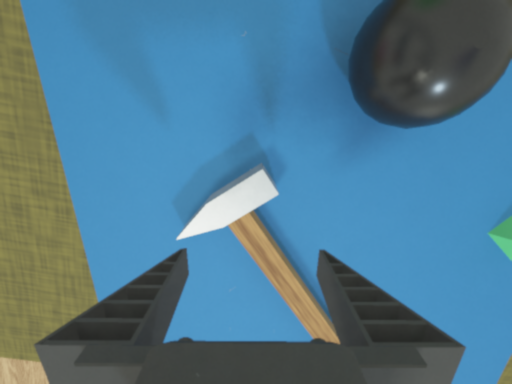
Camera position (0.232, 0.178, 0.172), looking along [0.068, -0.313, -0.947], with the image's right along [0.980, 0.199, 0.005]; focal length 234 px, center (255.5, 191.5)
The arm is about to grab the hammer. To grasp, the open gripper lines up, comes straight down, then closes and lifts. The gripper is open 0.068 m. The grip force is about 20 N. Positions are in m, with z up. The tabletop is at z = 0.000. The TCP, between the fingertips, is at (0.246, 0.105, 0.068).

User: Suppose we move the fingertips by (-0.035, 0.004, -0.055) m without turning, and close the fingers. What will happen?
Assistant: A finger hits the hammer on the way in.

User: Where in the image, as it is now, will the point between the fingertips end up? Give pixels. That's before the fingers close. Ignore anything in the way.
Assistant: (207, 204)

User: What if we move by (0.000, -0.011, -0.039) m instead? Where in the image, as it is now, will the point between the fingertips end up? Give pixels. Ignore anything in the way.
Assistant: (250, 241)

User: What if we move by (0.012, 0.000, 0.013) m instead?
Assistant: (278, 283)

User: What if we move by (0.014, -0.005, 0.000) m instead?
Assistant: (277, 274)

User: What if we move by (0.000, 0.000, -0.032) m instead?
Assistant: (253, 232)
